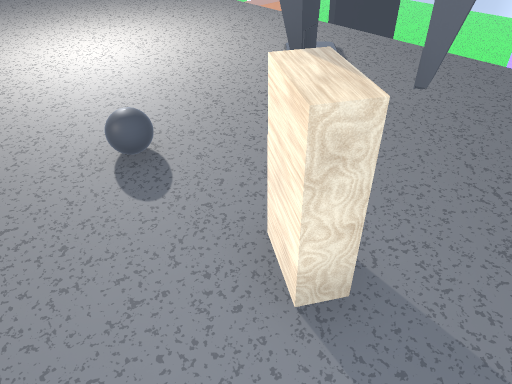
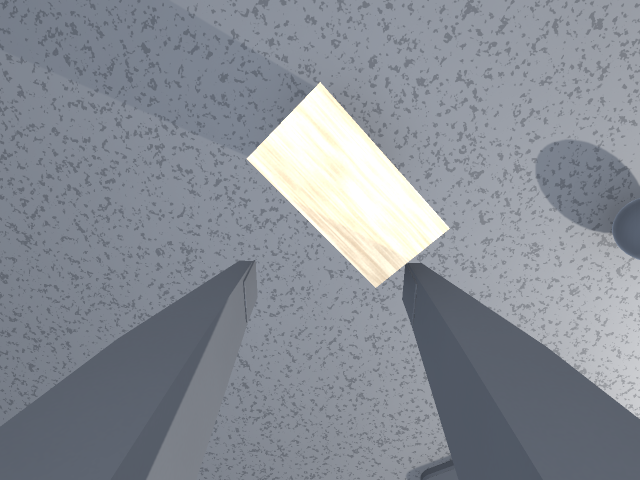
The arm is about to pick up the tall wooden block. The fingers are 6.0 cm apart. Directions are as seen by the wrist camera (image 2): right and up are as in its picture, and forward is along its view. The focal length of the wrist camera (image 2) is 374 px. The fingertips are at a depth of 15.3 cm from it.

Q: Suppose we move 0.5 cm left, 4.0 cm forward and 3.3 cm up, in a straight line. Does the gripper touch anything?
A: Yes

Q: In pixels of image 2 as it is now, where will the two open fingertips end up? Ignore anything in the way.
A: [261, 207] and [377, 208]

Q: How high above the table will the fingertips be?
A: 6.7 cm

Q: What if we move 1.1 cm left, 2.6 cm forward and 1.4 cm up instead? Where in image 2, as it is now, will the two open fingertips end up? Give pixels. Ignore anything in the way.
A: [242, 244] and [367, 245]

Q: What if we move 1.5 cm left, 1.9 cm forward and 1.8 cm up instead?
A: [232, 235] and [362, 237]

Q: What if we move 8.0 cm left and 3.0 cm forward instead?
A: [104, 272] and [225, 274]

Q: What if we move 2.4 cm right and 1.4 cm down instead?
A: [315, 313] and [463, 315]

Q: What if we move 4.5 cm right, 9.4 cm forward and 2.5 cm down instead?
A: [348, 301] and [439, 303]

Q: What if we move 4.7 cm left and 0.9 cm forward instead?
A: [153, 276] and [290, 278]

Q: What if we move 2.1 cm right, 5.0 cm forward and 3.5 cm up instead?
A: [310, 205] and [421, 206]

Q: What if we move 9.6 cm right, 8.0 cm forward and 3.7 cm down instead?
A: [431, 325] and [529, 327]
